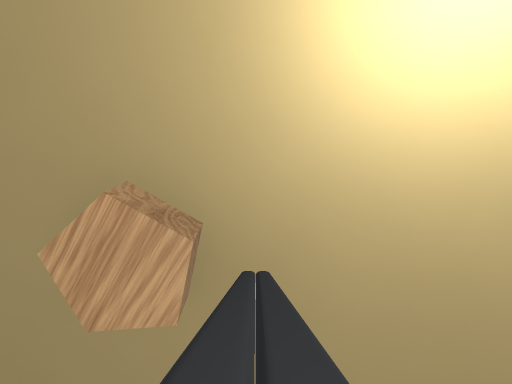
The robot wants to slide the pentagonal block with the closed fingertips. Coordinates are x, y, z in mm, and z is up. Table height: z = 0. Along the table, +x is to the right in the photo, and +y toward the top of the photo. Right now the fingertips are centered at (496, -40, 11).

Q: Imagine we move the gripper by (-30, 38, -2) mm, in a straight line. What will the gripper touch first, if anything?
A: The pentagonal block
